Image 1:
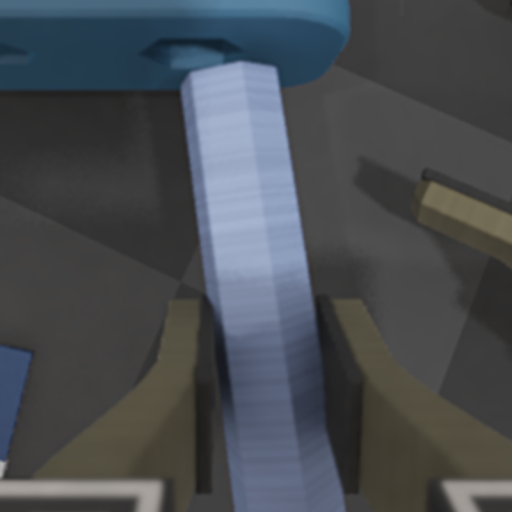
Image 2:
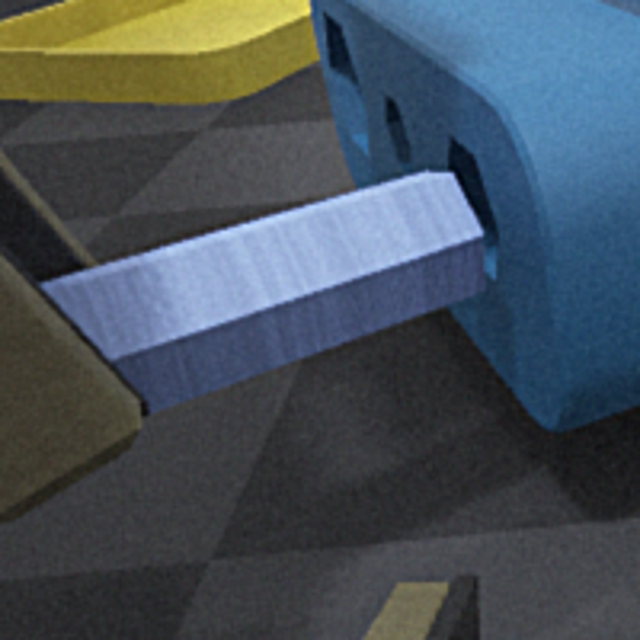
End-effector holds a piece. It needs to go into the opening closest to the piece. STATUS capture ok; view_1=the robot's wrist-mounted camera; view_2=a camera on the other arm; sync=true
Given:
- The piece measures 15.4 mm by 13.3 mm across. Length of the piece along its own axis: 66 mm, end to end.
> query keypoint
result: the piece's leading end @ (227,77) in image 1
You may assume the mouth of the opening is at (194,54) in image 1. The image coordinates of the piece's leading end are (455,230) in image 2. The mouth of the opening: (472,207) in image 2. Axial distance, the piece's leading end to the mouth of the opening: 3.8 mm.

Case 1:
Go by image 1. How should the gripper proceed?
Tilt the piece's rear end 8 degrees left, pivoting on its tip. Roll it 15 degrees clockwise, as seen from its rear end. Move the piece 5.1 mm left. Then guide it straight in.
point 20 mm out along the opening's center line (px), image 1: (193,182)
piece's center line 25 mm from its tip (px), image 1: (250,239)
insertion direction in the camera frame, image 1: [0.00, -0.99, 0.17]
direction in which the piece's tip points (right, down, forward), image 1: [-0.13, -0.98, 0.16]
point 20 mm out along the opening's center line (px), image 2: (295,252)
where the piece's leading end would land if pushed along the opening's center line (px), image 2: (487,222)
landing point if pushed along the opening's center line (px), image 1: (227,54)
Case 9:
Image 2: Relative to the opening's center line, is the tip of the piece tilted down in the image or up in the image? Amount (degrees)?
3 degrees up
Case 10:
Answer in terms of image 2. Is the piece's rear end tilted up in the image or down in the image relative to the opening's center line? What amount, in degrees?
3 degrees down
